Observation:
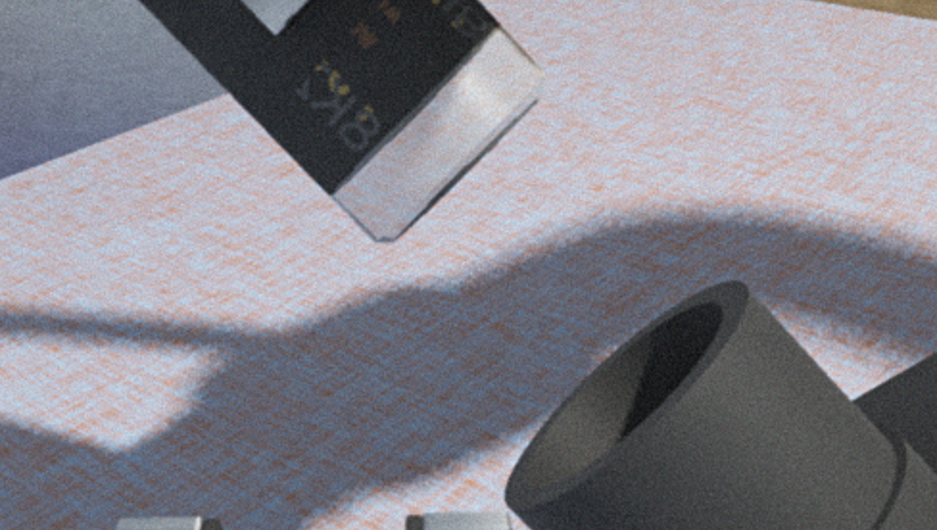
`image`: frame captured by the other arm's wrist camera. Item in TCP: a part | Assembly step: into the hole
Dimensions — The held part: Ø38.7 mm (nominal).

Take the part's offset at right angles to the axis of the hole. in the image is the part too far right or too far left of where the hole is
too far right
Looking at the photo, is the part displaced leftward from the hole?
No
